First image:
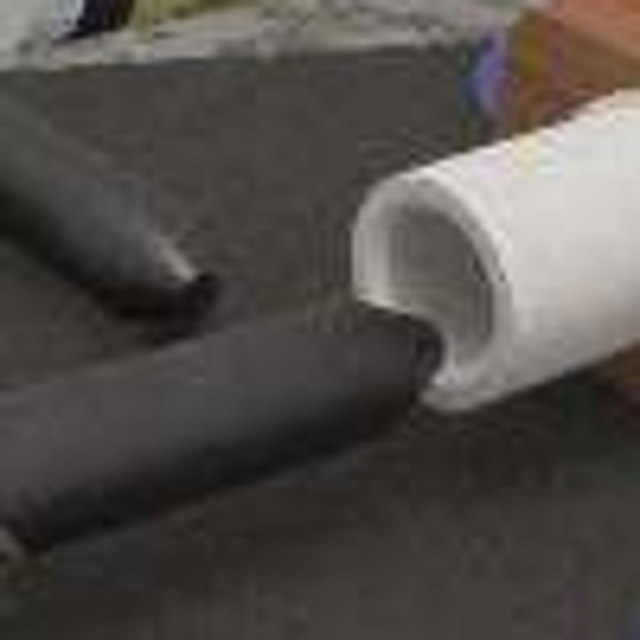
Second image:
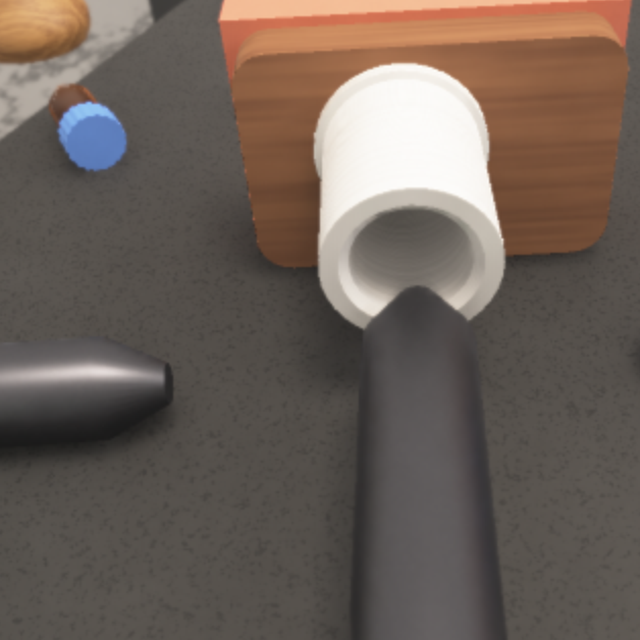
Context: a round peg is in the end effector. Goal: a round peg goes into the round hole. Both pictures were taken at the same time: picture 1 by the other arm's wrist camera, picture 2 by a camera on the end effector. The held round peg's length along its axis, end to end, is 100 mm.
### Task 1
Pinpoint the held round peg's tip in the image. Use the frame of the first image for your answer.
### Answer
(426, 347)
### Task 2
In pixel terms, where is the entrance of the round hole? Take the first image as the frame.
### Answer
(429, 294)
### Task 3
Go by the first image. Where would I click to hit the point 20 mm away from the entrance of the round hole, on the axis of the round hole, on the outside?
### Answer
(325, 330)
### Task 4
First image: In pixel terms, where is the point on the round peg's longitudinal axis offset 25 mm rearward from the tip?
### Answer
(292, 389)
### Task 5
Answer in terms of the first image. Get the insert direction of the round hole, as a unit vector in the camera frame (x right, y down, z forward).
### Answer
[0.79, -0.29, 0.54]
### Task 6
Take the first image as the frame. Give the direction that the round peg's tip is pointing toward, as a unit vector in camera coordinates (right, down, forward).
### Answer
[0.81, -0.25, 0.53]
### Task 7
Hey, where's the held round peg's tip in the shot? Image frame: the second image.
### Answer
(417, 303)
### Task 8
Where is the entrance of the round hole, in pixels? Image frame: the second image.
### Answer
(411, 267)
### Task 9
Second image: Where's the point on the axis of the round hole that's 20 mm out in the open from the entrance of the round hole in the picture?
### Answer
(417, 335)
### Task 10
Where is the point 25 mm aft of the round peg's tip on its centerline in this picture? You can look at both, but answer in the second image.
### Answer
(420, 388)
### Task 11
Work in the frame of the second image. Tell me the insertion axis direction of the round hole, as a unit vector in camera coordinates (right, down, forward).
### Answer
[-0.04, -0.67, 0.74]
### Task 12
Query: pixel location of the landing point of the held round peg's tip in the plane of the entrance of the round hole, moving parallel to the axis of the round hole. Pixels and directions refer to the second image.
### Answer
(417, 302)
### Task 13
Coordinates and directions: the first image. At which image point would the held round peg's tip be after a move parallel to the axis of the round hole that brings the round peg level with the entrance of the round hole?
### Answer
(428, 346)
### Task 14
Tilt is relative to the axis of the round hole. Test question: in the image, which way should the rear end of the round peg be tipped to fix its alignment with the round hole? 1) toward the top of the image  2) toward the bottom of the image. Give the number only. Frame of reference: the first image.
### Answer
2
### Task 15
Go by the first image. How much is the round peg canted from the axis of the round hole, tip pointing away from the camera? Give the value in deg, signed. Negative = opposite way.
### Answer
-1.0
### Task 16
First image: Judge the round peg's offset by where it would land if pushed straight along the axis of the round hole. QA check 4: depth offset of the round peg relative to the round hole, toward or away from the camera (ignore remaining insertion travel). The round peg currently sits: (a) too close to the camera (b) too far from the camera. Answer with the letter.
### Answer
b
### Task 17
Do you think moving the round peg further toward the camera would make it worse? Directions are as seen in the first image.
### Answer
No
